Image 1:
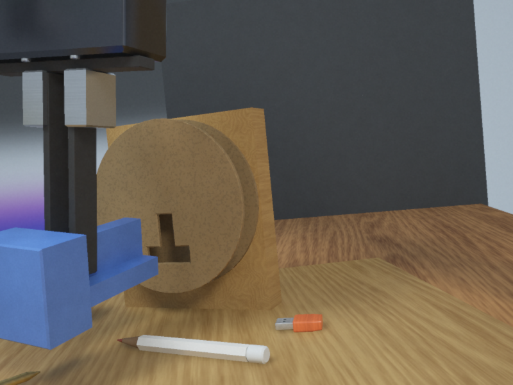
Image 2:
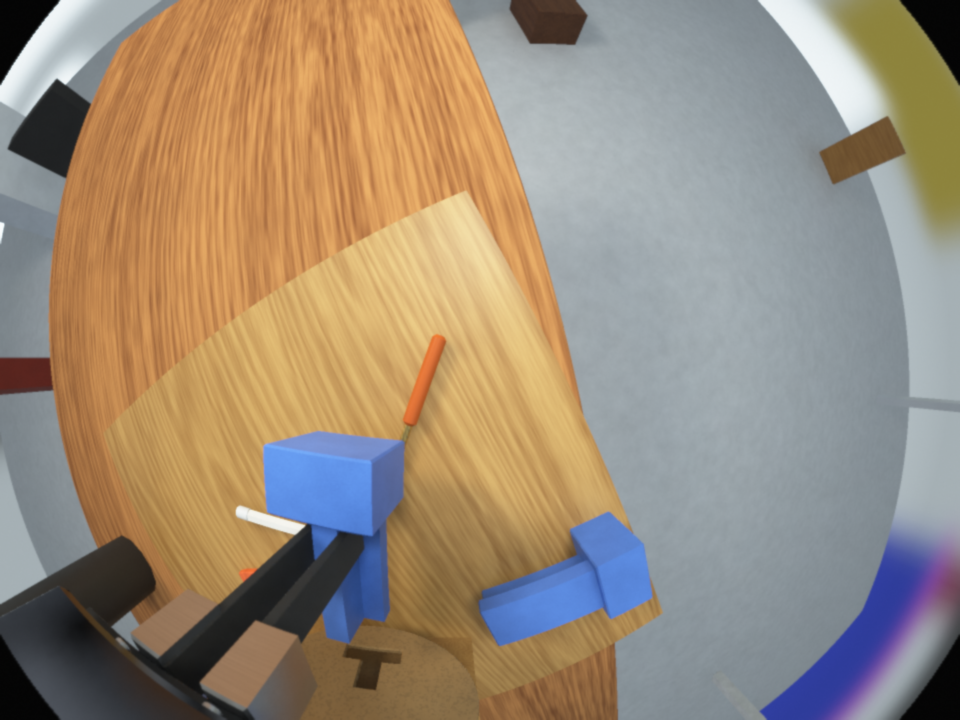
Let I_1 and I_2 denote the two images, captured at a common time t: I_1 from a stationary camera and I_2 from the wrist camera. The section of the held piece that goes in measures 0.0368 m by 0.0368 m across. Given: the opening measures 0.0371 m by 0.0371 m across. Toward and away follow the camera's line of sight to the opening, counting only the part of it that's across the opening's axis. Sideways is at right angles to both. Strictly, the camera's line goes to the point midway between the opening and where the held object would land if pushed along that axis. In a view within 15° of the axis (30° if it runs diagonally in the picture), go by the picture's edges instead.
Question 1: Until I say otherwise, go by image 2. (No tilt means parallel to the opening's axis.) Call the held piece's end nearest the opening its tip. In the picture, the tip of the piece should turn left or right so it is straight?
right
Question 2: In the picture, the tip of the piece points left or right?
left
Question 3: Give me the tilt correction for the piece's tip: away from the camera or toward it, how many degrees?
Away from the camera, 3°
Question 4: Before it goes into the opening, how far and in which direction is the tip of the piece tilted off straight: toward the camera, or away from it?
3° toward the camera
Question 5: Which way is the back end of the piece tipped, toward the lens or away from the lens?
Away from the lens
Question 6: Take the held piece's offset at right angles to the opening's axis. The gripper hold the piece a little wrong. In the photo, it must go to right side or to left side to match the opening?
Right side
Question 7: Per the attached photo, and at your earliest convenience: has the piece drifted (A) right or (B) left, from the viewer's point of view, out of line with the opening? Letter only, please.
B
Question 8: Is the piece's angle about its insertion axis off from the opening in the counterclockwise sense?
No.
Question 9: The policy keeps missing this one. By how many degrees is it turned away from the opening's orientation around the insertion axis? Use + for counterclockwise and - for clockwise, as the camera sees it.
-7°
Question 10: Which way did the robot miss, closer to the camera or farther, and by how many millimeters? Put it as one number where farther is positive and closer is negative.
-1 mm
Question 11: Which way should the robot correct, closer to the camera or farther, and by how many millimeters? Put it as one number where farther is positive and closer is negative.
+1 mm
